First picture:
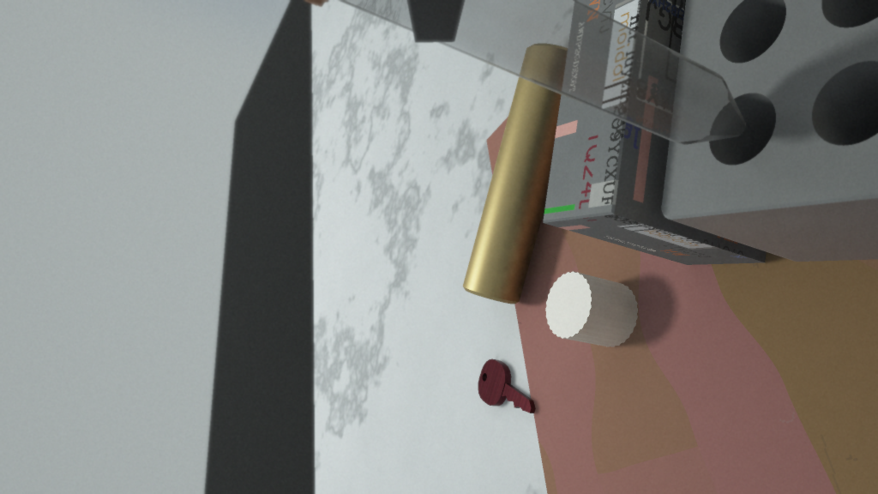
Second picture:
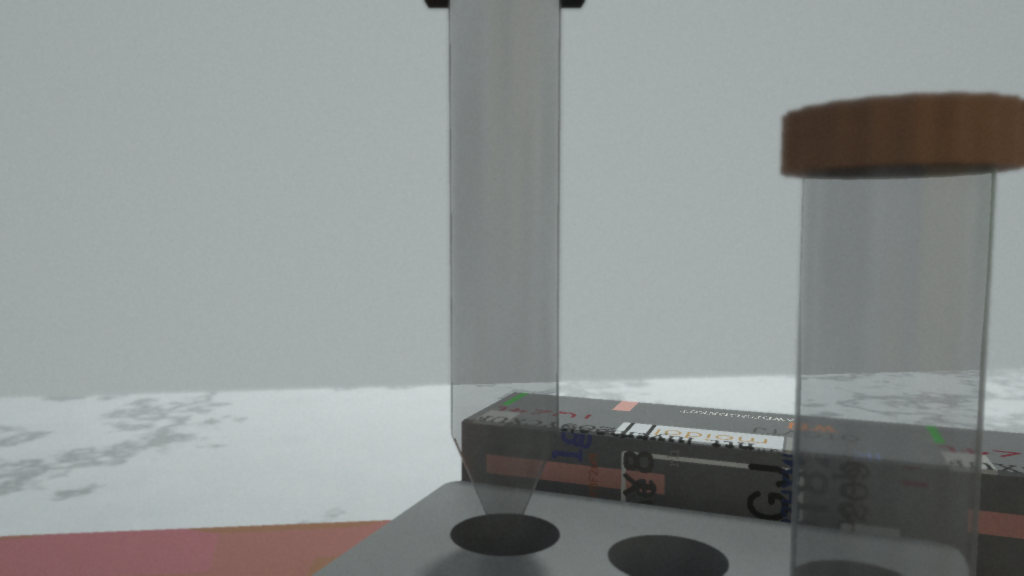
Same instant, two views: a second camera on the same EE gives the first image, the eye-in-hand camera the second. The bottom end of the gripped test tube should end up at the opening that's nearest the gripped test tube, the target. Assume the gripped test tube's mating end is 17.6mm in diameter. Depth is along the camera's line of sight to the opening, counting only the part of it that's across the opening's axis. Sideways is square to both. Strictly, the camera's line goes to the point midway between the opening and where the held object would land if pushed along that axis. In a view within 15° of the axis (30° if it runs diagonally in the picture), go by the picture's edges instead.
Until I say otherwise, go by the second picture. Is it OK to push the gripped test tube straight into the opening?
Yes. It's lined up and straight, so slide it straight in.
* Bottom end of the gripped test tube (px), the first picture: (737, 128)
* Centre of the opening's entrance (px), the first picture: (741, 129)
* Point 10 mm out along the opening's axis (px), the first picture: (714, 116)
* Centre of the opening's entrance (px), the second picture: (505, 533)
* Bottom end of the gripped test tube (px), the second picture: (504, 526)
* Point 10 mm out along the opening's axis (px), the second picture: (505, 473)
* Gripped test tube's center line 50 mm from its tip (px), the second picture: (504, 220)
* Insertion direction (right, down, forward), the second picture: [0.00, 1.00, 0.08]
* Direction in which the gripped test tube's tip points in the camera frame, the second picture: [0.00, 1.00, 0.09]
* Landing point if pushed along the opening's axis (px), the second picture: (504, 533)
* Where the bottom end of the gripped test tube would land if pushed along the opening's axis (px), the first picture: (740, 129)
